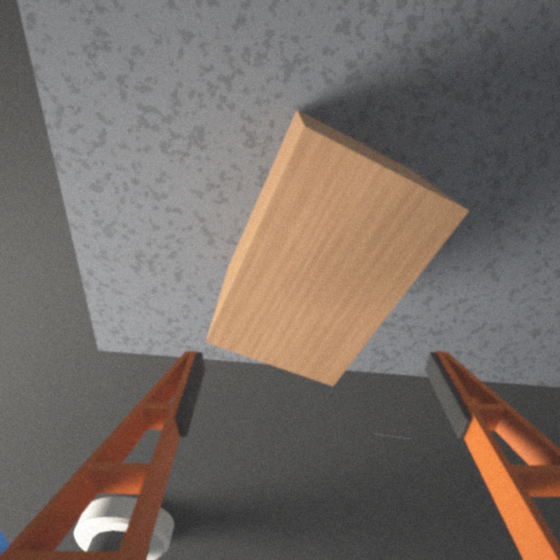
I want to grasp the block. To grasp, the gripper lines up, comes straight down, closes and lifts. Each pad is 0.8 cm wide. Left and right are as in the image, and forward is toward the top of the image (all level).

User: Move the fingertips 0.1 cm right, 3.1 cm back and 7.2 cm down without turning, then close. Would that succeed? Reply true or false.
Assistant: false

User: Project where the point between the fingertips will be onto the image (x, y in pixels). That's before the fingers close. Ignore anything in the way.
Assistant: (303, 310)

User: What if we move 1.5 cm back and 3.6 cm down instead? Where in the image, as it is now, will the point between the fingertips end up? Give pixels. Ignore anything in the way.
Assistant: (306, 327)

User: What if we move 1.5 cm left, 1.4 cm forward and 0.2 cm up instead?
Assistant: (268, 330)
